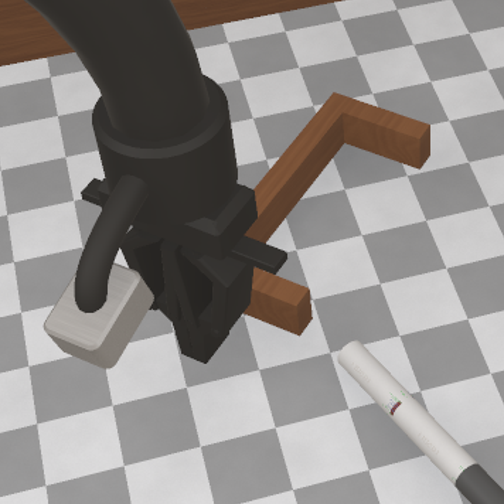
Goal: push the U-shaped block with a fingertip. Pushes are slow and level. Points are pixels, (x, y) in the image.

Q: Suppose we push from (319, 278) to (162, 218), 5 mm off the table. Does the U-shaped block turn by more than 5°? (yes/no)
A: yes
